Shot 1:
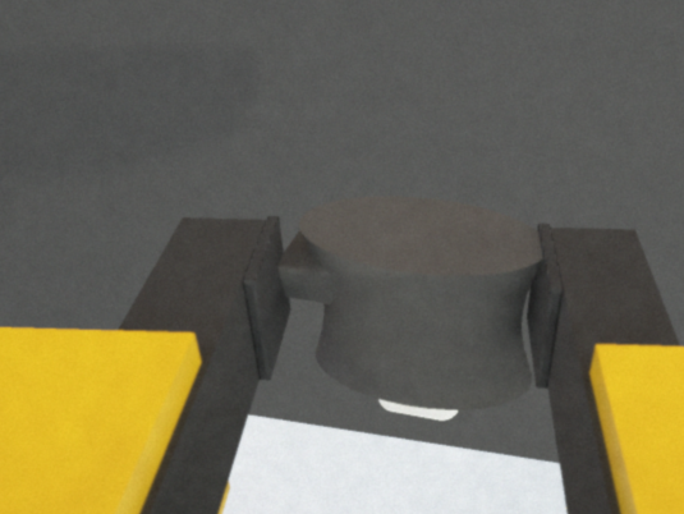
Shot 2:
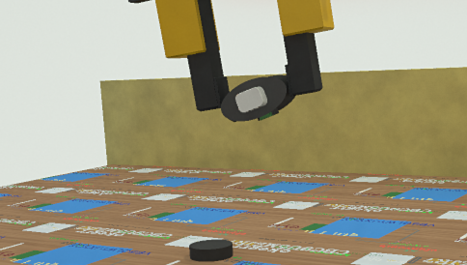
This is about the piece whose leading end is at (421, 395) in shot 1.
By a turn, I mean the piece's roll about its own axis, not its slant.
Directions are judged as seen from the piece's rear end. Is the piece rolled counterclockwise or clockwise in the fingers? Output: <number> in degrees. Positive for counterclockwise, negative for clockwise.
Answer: -12

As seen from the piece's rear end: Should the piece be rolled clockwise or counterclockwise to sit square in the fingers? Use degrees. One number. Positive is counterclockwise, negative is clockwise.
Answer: 12

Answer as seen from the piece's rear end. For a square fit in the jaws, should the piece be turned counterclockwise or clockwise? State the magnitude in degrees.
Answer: Counterclockwise, 12°

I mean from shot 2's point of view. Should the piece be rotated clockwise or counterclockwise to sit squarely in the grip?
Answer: Clockwise
